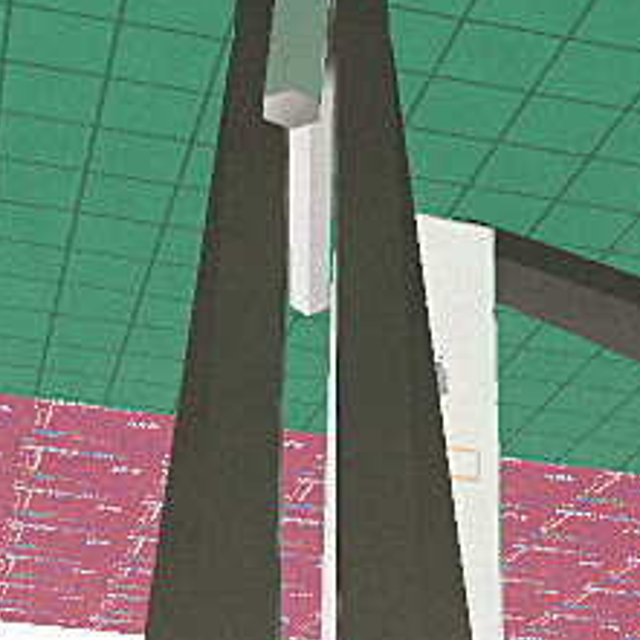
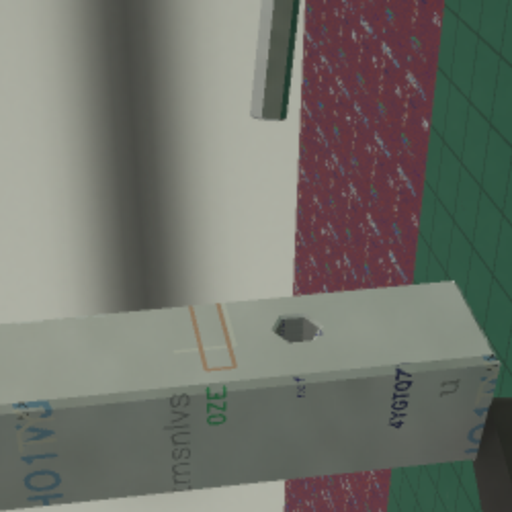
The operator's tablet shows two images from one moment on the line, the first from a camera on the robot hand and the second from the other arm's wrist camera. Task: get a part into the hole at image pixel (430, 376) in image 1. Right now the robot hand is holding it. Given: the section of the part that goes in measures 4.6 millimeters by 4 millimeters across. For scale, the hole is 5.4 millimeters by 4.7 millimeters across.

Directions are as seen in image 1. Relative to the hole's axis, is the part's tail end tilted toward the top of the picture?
Yes
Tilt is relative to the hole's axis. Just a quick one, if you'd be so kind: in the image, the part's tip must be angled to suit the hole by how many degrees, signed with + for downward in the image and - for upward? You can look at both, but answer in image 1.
-9°
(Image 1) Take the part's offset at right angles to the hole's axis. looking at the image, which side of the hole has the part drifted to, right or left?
left
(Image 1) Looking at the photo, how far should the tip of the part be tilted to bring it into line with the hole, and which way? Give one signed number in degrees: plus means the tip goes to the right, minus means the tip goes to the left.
-20°
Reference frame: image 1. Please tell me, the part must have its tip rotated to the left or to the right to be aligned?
To the left.
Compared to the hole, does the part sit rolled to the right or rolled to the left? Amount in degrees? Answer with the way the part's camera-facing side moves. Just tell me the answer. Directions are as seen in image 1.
4 deg left
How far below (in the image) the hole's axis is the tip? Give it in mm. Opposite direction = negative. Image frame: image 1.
0
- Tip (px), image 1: [310, 298]
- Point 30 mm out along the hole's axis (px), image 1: [545, 282]
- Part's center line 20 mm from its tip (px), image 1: [310, 191]
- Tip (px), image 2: [268, 119]
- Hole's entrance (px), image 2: [297, 327]
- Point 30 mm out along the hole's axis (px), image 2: [314, 86]
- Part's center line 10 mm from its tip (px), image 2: [277, 31]
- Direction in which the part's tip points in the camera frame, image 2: [-0.08, 0.91, 0.41]
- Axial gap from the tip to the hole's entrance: 16 mm
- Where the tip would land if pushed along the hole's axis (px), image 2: [263, 231]
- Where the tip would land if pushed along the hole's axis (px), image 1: [263, 348]
